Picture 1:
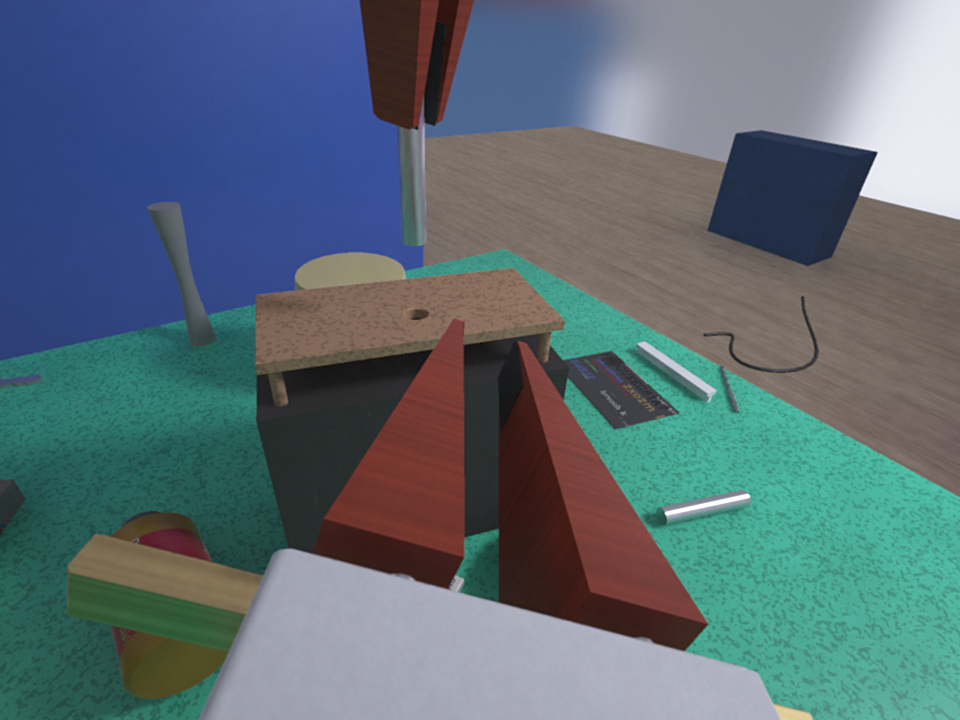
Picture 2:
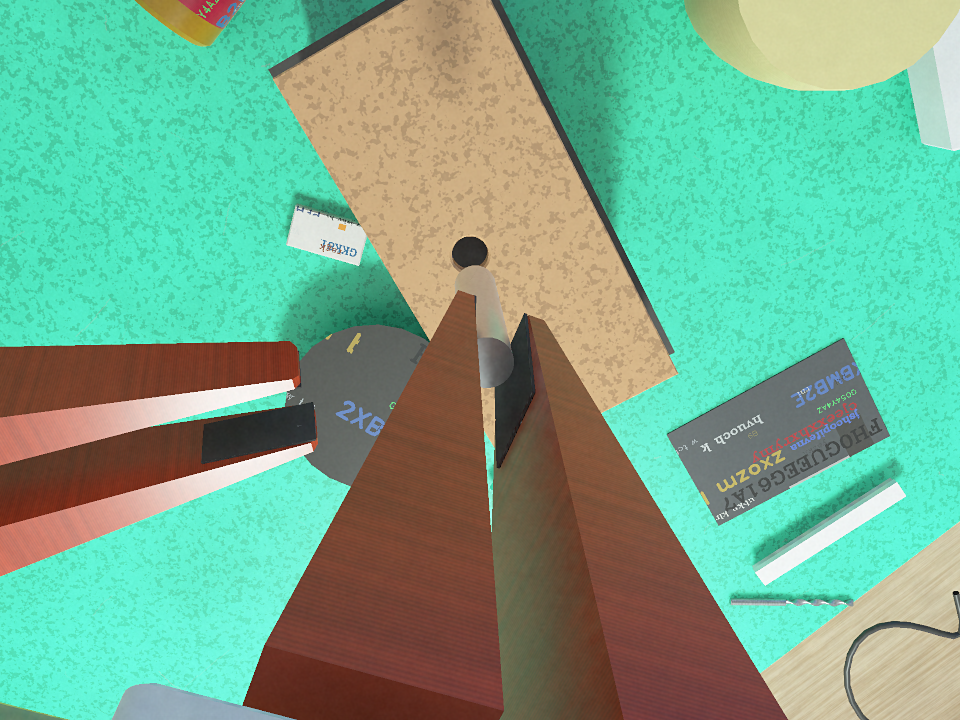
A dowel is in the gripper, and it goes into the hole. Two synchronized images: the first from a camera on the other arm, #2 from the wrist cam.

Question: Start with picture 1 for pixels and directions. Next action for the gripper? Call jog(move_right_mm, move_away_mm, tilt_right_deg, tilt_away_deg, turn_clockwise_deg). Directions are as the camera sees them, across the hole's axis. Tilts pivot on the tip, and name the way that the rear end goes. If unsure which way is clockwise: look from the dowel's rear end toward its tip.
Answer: jog(0.0, 0.0, 0, 0, 0)

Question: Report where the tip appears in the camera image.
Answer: [414, 241]

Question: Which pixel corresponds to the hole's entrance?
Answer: [416, 313]

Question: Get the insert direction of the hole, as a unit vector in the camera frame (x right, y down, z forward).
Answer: [-0.04, 0.83, 0.55]

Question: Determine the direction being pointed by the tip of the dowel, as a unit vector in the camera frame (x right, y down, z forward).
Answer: [-0.04, 0.83, 0.55]

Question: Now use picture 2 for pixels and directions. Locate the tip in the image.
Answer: [475, 285]

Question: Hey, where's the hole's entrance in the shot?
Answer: [470, 254]

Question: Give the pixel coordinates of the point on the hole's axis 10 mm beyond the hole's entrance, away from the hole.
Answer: [471, 263]

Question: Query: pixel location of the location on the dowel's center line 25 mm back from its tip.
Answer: [479, 316]

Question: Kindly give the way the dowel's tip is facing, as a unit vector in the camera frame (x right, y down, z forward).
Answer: [-0.05, -0.33, 0.94]

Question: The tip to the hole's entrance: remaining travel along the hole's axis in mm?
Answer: 31.6 mm

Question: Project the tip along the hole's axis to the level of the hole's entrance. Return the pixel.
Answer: [470, 254]

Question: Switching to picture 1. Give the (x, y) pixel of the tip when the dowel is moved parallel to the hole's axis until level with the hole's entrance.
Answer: [416, 313]
